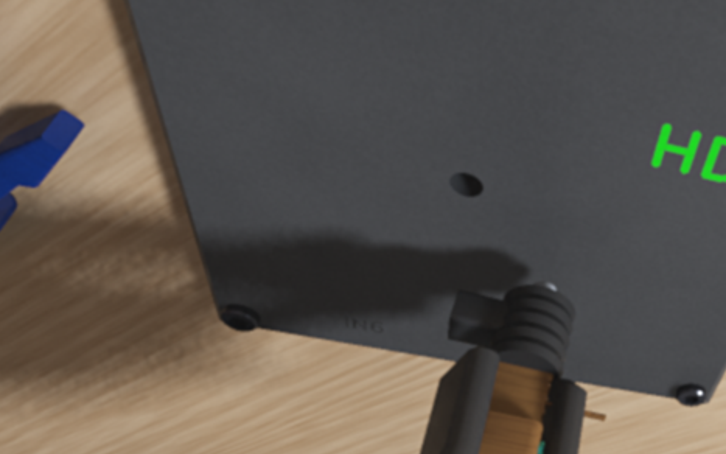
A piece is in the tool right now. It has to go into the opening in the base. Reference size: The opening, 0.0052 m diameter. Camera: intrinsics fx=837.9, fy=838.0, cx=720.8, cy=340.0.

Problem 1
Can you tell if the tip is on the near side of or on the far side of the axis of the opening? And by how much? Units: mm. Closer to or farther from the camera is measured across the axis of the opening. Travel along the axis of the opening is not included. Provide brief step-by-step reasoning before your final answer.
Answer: Tip at x=544, y=289, opening at x=466, y=185
Gap along the axis ≈ 4.8 mm
Pushed straight in, it lands at x=547, y=269
Its miss has a component of 61.8 px to the far side
Scale that way ≈ 4.0 px/mm
Offset = 61.8 / 4.0 = 15.4 mm
=> 15.4 mm to the far side

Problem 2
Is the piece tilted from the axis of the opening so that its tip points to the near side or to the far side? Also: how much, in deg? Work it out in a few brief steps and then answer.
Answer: If it were straight, the piece would be seen about 51° from end-on
It's seen about 50° from end-on
Its rear end leans 51 - 50 = 1° to the near side, so its tip points to the far side
=> 1 degree to the far side
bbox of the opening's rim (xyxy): [449, 173, 482, 197]
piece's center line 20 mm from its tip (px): x=520, y=381
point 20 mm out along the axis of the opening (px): x=439, y=279
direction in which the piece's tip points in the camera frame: [0.05, -0.78, 0.63]
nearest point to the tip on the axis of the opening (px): x=460, y=206
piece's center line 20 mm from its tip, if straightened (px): x=526, y=384
